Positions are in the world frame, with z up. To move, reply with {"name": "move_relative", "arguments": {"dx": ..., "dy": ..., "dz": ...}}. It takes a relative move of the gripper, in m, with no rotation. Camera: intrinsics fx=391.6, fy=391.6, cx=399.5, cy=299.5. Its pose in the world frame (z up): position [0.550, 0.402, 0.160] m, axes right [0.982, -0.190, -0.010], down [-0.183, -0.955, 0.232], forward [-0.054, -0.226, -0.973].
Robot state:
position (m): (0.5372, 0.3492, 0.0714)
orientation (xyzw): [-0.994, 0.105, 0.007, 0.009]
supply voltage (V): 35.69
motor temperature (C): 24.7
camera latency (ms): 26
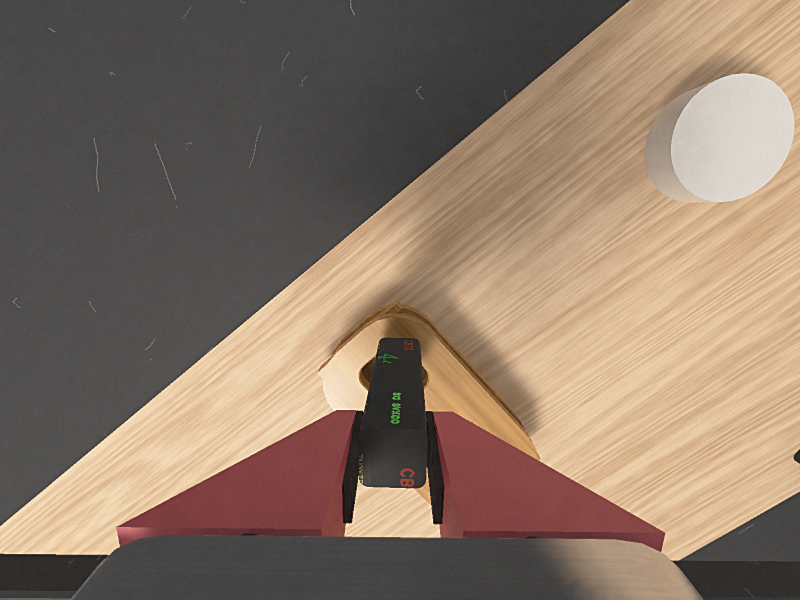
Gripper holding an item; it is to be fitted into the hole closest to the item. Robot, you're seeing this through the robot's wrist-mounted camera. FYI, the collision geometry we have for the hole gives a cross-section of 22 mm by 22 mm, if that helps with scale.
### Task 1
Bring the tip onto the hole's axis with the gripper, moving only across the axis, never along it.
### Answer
{"name": "move_relative", "arguments": {"dx": -0.0040, "dy": -0.0097, "dz": 0.0000}}
